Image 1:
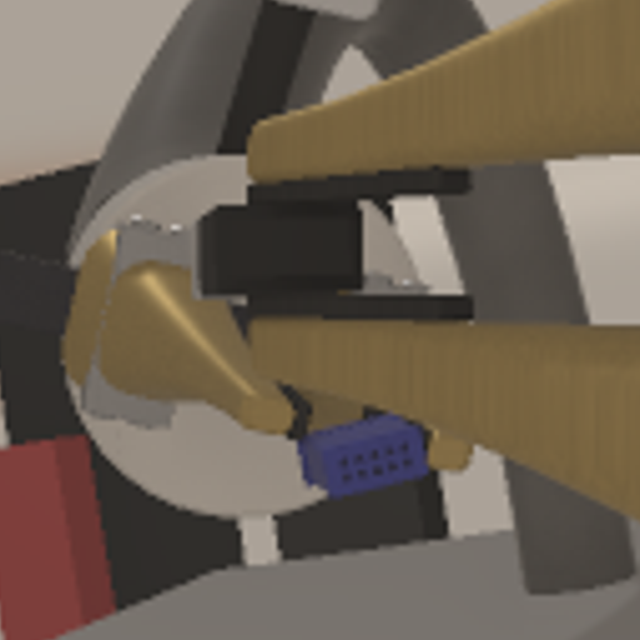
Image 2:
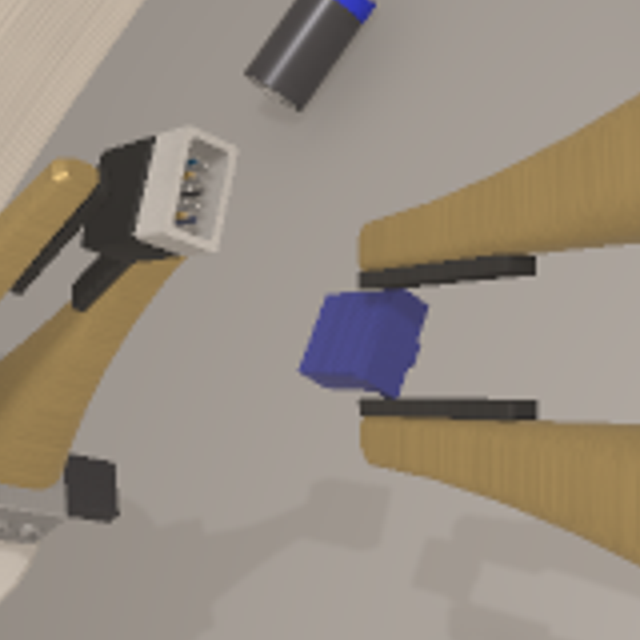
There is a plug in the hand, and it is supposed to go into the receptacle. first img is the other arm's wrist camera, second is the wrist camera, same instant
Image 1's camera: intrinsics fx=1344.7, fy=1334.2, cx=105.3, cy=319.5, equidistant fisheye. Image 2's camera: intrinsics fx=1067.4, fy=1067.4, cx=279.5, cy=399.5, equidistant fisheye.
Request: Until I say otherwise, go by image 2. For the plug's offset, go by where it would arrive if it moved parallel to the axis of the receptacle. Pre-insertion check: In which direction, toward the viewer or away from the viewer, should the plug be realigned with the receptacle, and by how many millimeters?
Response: Toward the viewer, 18 mm

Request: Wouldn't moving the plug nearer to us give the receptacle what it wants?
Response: Yes

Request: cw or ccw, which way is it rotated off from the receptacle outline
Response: cw

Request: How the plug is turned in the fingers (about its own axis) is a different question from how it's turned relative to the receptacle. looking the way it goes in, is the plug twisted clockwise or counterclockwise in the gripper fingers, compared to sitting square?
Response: clockwise

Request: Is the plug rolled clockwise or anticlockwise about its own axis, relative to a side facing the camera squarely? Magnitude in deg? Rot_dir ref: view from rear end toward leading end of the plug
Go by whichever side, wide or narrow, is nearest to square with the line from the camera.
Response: Clockwise, 25°

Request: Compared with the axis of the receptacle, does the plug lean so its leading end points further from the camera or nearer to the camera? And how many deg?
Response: Further, 2°
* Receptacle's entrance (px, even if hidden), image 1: (255, 259)
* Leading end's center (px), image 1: (376, 462)
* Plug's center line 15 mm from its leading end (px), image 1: (350, 448)
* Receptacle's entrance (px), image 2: (201, 188)
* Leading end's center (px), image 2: (326, 341)
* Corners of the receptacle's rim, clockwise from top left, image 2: (191, 135), (230, 152), (211, 242), (171, 226)
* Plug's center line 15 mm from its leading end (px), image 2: (397, 341)
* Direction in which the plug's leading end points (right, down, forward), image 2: [-0.62, -0.04, 0.79]
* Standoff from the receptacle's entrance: 2 mm
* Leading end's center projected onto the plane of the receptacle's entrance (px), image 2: (317, 341)
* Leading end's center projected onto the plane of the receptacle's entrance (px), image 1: (380, 464)
